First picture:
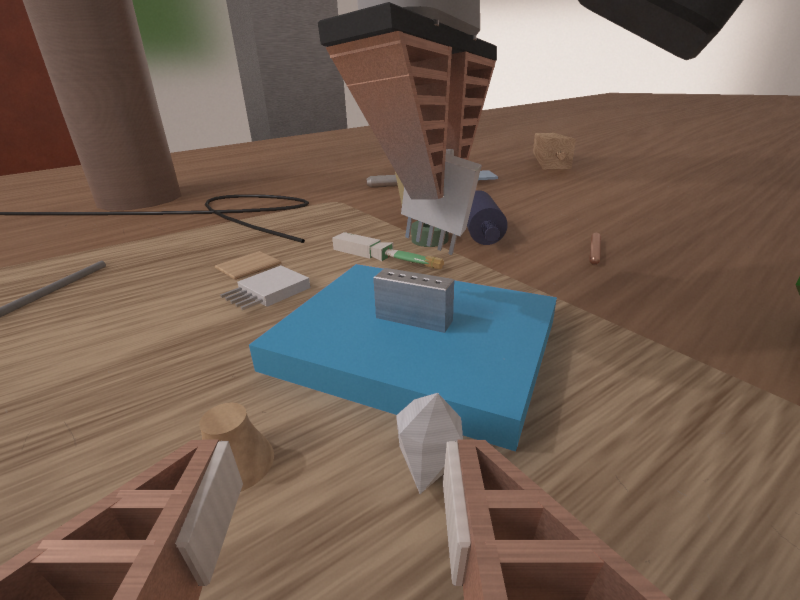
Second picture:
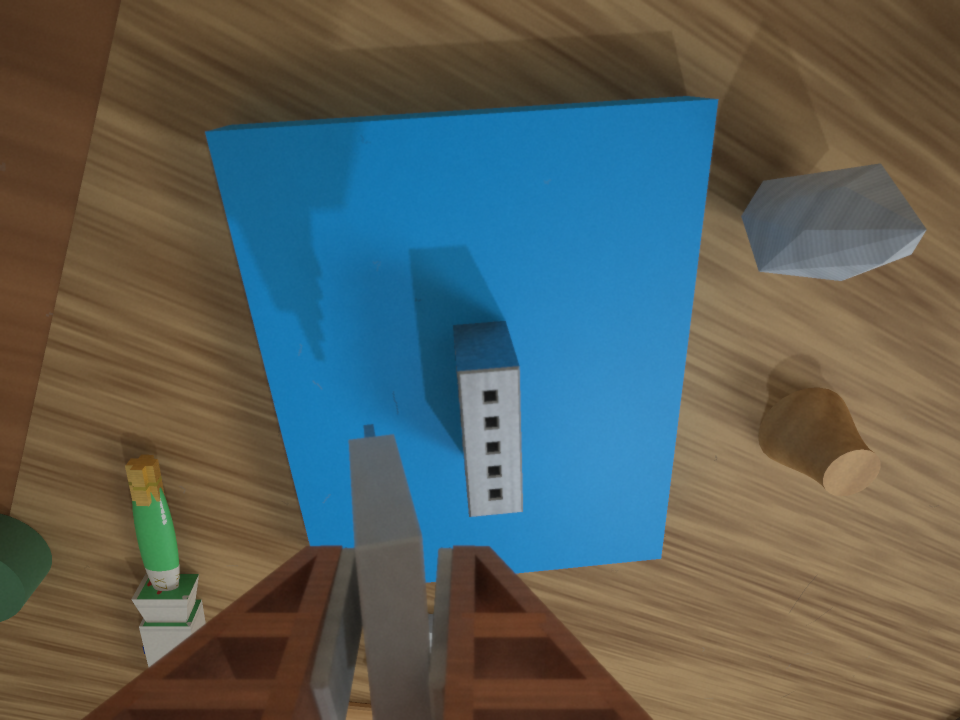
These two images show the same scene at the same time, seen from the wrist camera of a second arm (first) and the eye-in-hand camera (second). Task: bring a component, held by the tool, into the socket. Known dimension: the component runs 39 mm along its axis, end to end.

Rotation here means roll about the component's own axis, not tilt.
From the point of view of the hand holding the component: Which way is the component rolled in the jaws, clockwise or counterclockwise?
counterclockwise

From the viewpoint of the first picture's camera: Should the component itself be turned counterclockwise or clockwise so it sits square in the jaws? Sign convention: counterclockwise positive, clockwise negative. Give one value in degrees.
-2

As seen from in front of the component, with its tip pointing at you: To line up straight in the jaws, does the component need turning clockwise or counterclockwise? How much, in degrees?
2° counterclockwise

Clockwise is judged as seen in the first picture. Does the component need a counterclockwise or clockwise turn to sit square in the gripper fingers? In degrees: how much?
2° clockwise

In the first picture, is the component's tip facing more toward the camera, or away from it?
away
